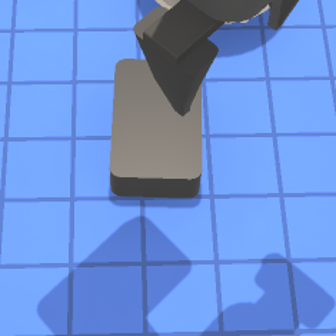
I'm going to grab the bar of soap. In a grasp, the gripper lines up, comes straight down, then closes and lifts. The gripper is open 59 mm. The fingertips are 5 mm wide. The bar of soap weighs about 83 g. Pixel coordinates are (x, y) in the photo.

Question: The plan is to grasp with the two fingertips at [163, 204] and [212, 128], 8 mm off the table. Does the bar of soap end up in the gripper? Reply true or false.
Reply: false
